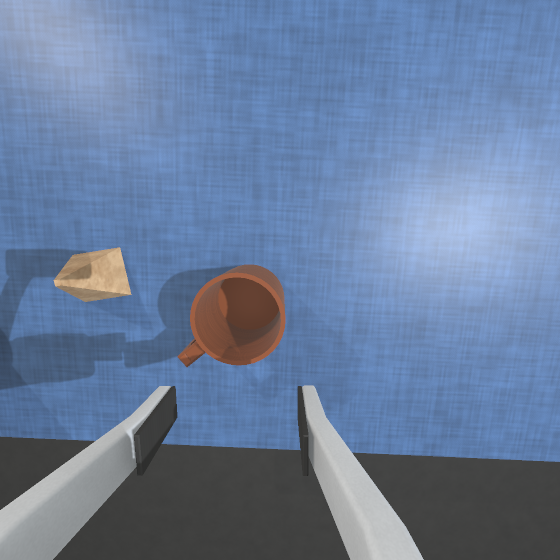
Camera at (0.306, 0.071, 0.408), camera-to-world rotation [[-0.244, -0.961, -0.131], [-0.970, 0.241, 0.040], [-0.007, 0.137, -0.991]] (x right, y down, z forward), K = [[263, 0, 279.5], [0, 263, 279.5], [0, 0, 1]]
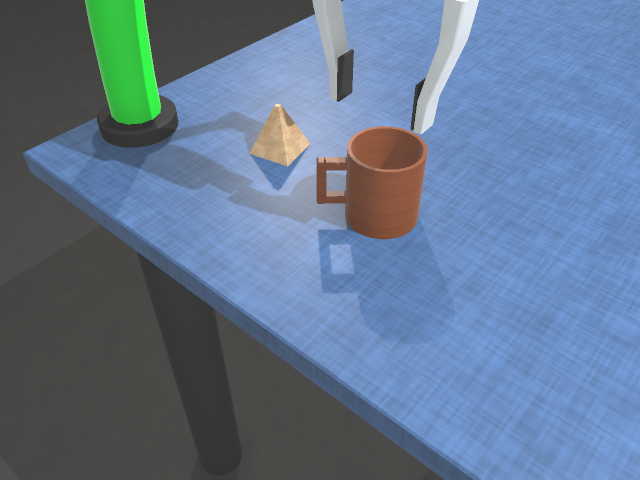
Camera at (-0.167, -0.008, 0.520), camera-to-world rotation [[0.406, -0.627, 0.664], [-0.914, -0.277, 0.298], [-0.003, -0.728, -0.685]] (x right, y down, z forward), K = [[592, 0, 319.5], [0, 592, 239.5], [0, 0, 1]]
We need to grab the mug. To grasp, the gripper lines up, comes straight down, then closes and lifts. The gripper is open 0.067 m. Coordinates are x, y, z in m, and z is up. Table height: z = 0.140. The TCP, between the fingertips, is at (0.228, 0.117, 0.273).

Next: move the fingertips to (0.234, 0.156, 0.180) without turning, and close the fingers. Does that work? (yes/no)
no
